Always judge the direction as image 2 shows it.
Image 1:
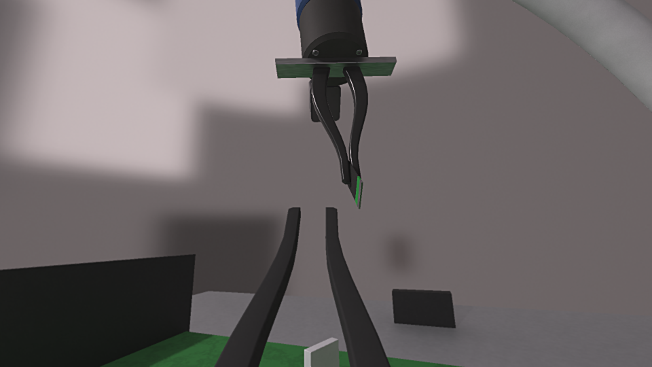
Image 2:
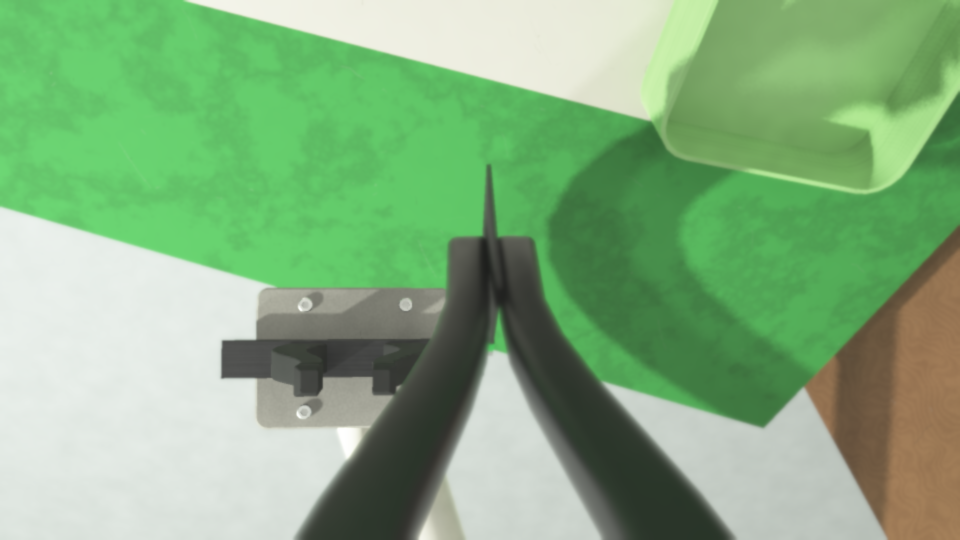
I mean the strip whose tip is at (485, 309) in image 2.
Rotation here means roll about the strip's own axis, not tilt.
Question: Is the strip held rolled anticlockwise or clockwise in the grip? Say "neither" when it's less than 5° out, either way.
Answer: neither
